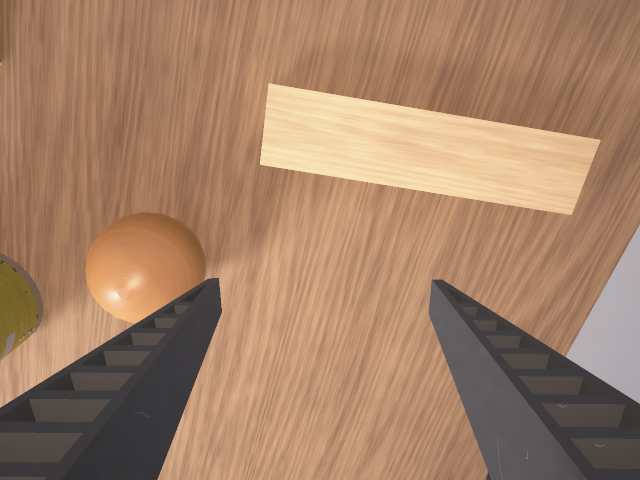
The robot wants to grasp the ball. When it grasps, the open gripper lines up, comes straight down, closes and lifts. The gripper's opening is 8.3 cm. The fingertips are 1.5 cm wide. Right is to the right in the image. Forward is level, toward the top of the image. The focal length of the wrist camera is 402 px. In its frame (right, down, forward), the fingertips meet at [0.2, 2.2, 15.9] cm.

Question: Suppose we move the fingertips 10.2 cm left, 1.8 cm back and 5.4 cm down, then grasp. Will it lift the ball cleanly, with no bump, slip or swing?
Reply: Yes.

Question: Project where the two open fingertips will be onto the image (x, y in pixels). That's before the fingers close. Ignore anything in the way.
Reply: [59, 277] and [212, 277]

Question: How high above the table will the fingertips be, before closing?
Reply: 3.8 cm
